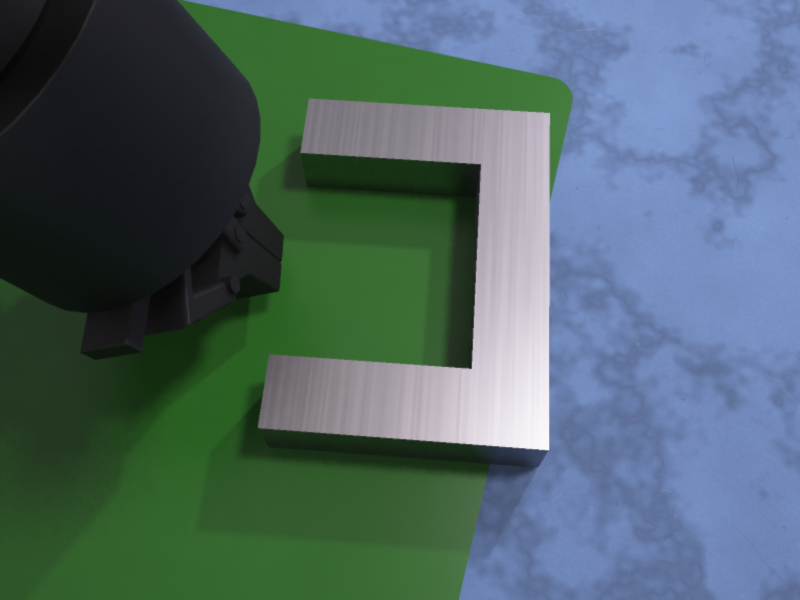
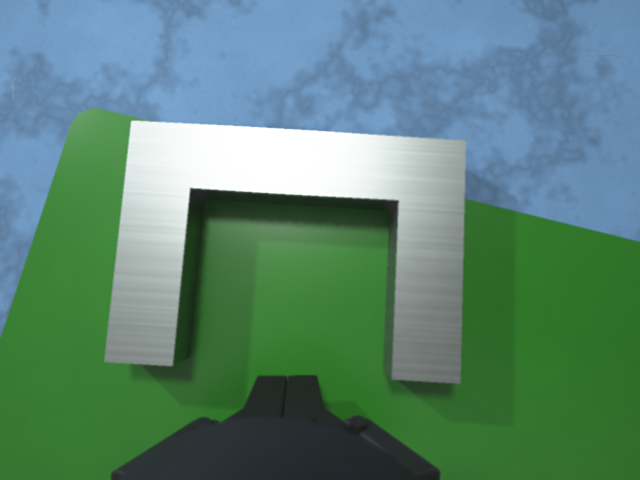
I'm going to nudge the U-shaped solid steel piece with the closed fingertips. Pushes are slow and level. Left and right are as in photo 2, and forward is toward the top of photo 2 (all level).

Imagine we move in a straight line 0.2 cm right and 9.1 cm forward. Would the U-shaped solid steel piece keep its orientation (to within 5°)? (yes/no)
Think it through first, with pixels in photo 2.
The push goes from (288, 404) to (295, 133).
In photo 2, it goes mostly up.
The center of mass is at (293, 225).
The push's line passes through the center of mass.
Pushing up, through the center of mass, slides it with almost no turn.
Answer: yes
